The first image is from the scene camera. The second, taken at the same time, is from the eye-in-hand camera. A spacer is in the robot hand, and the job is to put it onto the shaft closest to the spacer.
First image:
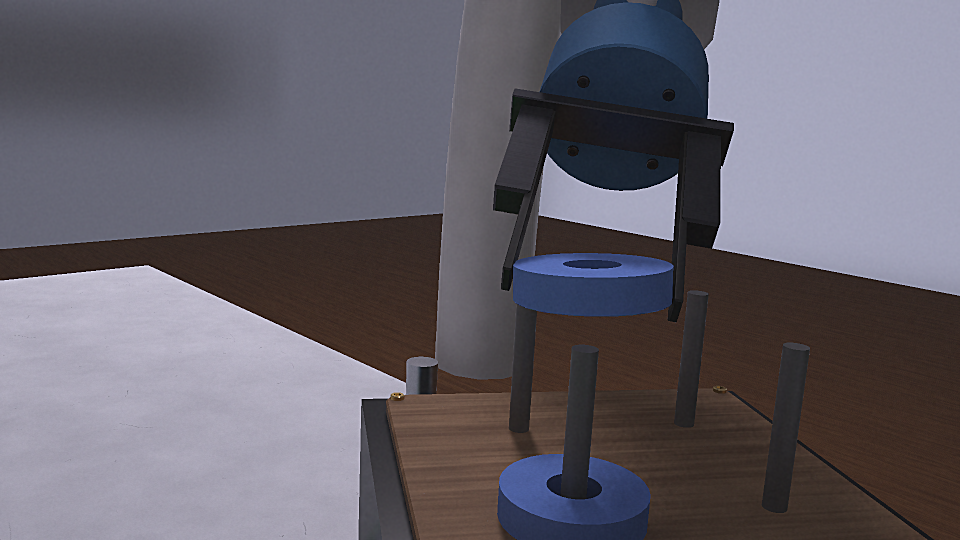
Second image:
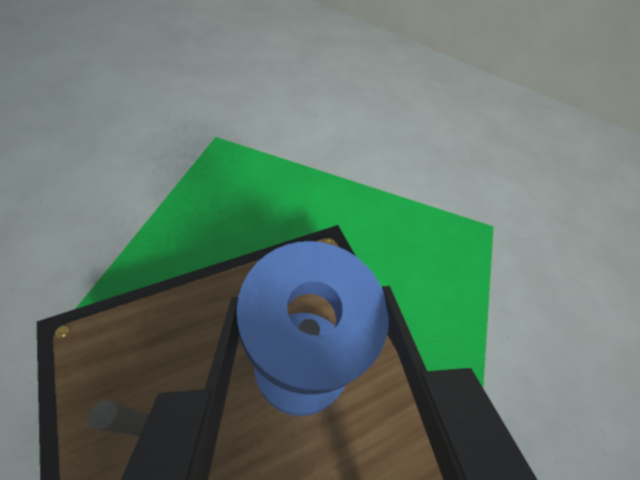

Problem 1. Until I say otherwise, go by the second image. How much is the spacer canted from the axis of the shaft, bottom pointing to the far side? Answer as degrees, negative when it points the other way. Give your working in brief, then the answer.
Bottom at (310, 318)
10 mm back along its center line: (314, 309)
If it were straight, that would be at (312, 307)
The difference has a component of 0.6 px to the near side
At about 2.74 px/mm, that's 0.6 / 2.74 = 0.2 mm
Its top leans asin(0.2 / 10) = 1° that way, so its bottom points to the far side
Answer: 1
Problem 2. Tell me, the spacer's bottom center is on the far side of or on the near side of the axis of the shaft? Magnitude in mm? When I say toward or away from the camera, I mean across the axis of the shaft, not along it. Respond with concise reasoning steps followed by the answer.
The second image: bottom at (310, 318), shaft at (309, 329)
The first image: bottom at (591, 299), shaft at (585, 348)
Let g be the gap along the axis, d the offset away from the second image's camera, and s the offset to the right in the second image
s ≈ -0.4 mm
In the second image it looks 4.0 mm out along the axis: 0.32 g + 0.95 d = 4.0
In the first image it looks 16.1 mm out along the axis: 0.96 g - 0.28 d + 0.08 s = 16.1
Solving: g = 16.4 mm, d = -1.3 mm
Answer: 1.3 mm to the near side
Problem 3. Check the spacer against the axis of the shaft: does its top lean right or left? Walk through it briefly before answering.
Bottom at (310, 318)
10 mm back along its center line: (314, 309)
If it were straight, that would be at (312, 307)
The difference has a component of 2.1 px right
At about 2.9 px/mm, that's 2.1 / 2.9 = 0.7 mm
Its top leans asin(0.7 / 10) = 4° that way, so its bottom points left
Answer: Right
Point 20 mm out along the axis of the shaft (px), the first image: (590, 290)
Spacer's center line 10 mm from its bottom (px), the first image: (592, 269)
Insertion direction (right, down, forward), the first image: [-0.05, 0.98, 0.21]
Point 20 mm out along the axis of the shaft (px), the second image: (313, 311)
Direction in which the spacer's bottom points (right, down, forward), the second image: [-0.16, 0.51, 0.85]
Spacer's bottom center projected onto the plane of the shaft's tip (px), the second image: (307, 332)
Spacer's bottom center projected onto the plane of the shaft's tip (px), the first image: (587, 347)
